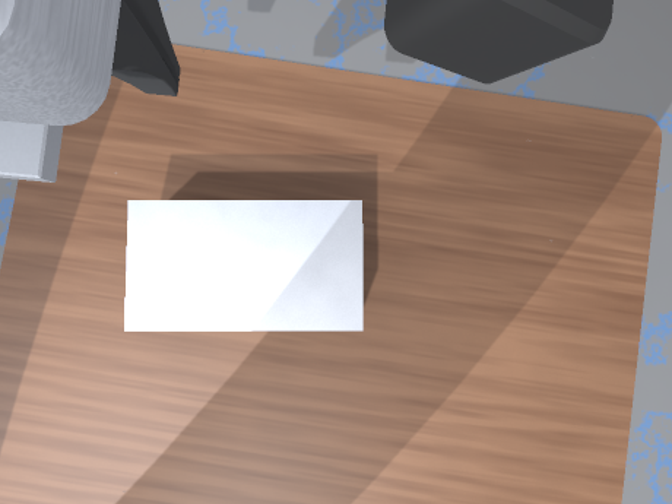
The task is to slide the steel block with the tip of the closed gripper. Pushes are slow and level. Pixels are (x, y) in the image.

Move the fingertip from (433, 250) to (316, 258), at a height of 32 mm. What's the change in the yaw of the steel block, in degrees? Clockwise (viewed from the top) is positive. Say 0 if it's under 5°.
0
